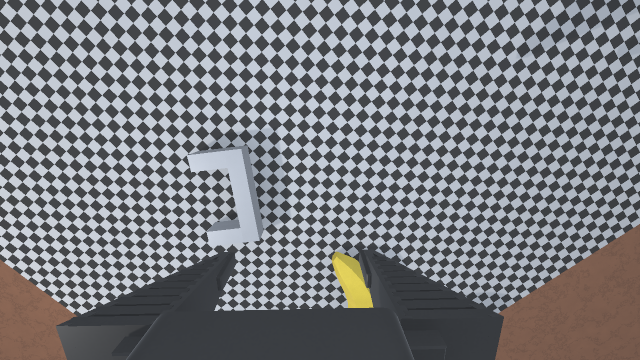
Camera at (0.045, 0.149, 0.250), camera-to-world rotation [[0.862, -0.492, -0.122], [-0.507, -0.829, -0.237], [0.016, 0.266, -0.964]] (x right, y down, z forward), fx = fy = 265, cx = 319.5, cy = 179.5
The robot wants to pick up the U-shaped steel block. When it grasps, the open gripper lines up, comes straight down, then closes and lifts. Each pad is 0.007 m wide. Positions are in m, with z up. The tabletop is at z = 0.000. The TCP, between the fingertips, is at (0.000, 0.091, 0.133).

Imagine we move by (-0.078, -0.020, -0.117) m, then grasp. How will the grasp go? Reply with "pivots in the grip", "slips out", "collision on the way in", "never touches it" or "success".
collision on the way in

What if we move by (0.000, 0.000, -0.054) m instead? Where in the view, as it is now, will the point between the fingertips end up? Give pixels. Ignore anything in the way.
(302, 214)

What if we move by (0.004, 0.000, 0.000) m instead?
(304, 253)

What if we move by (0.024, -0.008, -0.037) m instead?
(340, 216)

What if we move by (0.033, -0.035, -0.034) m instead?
(375, 246)

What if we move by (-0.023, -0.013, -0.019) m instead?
(278, 274)

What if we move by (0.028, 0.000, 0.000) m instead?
(347, 230)

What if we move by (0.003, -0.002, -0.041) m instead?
(306, 222)

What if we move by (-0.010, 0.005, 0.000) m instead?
(274, 259)
